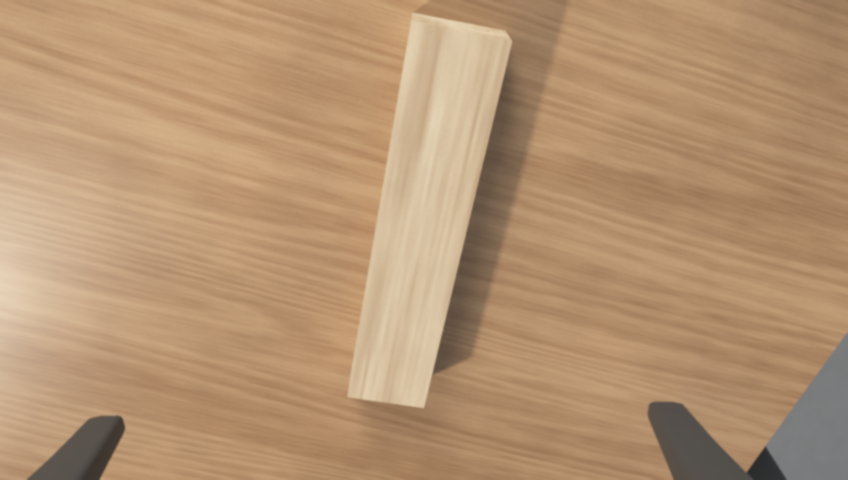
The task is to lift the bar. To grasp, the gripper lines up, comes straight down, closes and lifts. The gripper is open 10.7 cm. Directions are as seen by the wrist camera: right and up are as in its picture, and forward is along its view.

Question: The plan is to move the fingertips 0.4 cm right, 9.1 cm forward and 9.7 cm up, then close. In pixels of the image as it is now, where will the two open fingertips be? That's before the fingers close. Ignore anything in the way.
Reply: [257, 65] and [570, 56]

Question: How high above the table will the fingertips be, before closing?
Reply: 1.3 cm

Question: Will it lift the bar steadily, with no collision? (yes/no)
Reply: yes

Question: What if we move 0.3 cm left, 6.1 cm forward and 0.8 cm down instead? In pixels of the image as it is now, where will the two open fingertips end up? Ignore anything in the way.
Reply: [205, 392] and [566, 383]
